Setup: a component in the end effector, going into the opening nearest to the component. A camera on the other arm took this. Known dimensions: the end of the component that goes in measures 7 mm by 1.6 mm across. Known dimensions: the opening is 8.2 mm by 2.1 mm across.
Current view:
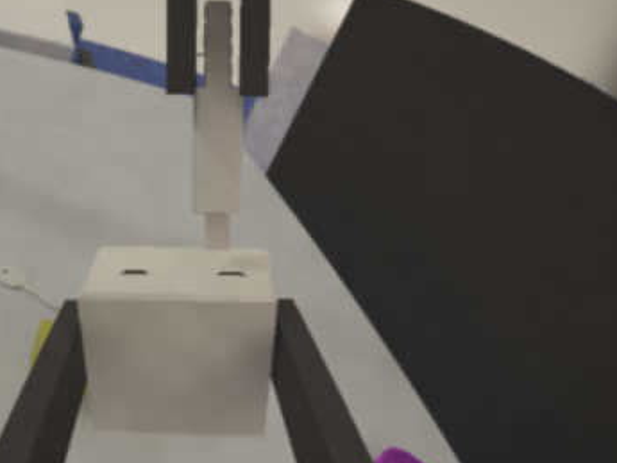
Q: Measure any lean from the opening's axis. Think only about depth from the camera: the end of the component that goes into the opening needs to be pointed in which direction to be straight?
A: Away from the camera
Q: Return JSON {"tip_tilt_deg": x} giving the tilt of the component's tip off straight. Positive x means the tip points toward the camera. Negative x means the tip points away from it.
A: {"tip_tilt_deg": 22}
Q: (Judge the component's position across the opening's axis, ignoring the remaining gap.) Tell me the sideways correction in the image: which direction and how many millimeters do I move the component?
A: Right, 4.0 mm
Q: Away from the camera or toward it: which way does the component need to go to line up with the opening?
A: toward
